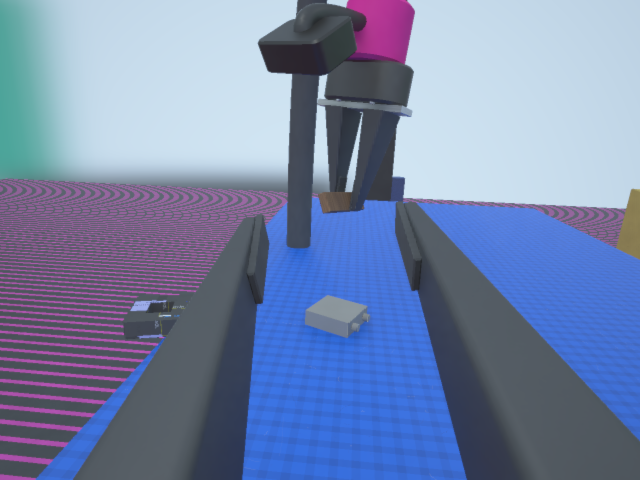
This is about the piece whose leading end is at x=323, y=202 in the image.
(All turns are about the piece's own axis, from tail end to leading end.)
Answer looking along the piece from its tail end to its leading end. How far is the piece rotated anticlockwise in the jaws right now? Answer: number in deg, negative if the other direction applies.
-29
